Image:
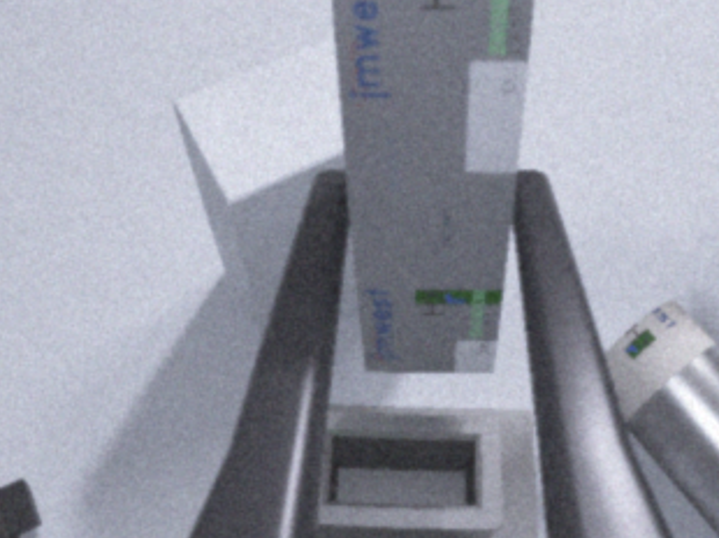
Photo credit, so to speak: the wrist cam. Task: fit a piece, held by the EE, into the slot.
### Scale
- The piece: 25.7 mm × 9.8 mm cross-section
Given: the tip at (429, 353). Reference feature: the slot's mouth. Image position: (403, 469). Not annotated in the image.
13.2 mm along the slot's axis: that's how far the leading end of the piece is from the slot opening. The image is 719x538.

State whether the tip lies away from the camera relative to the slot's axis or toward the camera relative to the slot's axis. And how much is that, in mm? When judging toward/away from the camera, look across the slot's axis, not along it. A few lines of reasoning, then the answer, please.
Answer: Tip at (429, 353), slot at (403, 469)
Gap along the axis ≈ 13.2 mm
Pushed straight in, it lands at (426, 378)
Its miss has a component of 92.4 px away from the camera
Scale that way ≈ 4.36 px/mm
Offset = 92.4 / 4.36 = 21.2 mm
So: 21.2 mm away

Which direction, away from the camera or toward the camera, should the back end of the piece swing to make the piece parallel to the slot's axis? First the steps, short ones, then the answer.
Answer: Tip at (429, 353)
50 mm back along its center line: (431, 165)
If it were straight, that would be at (446, 209)
The difference has a component of 46.1 px away from the camera
At about 5.19 px/mm, that's 46.1 / 5.19 = 8.9 mm
Its back end leans asin(8.9 / 50) = 10° that way, so its tip points toward the camera
So: toward

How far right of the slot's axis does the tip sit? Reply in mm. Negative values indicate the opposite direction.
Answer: +3.1

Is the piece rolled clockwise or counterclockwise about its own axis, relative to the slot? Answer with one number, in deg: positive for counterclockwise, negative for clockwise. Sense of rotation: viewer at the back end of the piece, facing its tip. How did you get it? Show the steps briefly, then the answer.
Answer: Across its tip, its midline runs from (366, 352) to (492, 353)
Matched to the slot, that would run from (366, 352) to (492, 353)
So it's rolled about 0°
So: 0
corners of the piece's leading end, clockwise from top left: (367, 333), (491, 334), (493, 373), (365, 372)
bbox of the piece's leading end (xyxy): [365, 333, 493, 373]
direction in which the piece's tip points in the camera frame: [-0.01, 0.72, 0.69]
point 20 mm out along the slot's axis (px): (405, 439)
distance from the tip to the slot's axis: 21.4 mm
